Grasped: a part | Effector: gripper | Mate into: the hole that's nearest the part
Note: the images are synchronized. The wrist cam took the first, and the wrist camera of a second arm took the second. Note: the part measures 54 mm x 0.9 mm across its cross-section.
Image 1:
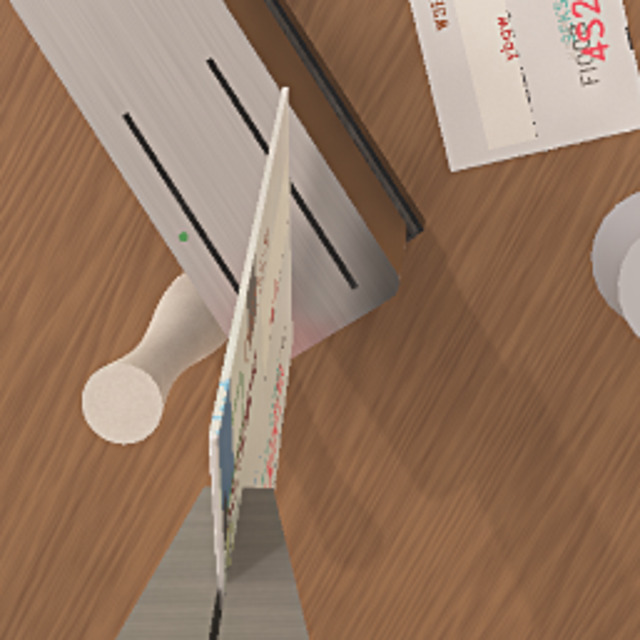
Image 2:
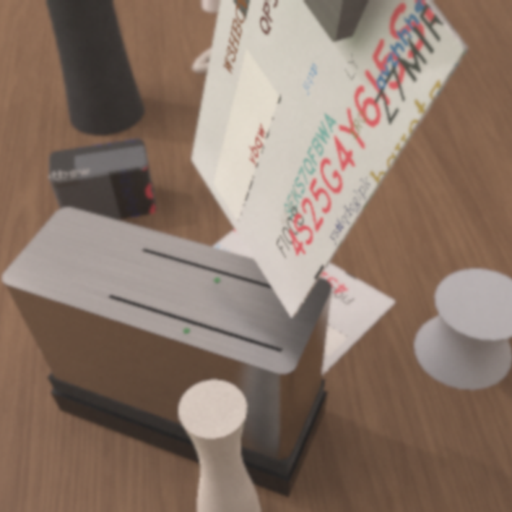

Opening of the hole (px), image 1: (282, 174)
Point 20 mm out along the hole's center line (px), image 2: (217, 220)
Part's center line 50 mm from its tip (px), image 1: (259, 405)
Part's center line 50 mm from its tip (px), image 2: (291, 98)

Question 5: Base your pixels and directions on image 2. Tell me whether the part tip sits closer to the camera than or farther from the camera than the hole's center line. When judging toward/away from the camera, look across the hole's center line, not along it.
Closer

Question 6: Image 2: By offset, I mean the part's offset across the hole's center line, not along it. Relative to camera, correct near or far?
Far

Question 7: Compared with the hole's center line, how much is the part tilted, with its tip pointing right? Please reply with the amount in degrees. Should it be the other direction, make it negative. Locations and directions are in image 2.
-13

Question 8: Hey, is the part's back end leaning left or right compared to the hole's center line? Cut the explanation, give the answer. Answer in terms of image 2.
Right
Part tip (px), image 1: (287, 221)
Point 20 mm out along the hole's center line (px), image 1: (265, 190)
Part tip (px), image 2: (241, 236)
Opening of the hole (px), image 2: (222, 272)

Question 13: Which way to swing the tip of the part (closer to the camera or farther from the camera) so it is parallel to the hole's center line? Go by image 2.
Closer

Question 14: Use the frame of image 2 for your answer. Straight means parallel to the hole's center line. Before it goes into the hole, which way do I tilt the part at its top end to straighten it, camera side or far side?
Far side

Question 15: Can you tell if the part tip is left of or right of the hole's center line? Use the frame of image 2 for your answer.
Right

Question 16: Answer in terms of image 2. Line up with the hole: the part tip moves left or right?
Left
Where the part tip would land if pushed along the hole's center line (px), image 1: (300, 205)

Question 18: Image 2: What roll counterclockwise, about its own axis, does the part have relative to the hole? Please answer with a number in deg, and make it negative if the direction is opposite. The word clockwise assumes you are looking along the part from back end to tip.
-34

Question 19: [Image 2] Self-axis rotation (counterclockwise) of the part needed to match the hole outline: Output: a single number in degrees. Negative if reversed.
+34
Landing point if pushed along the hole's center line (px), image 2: (243, 279)
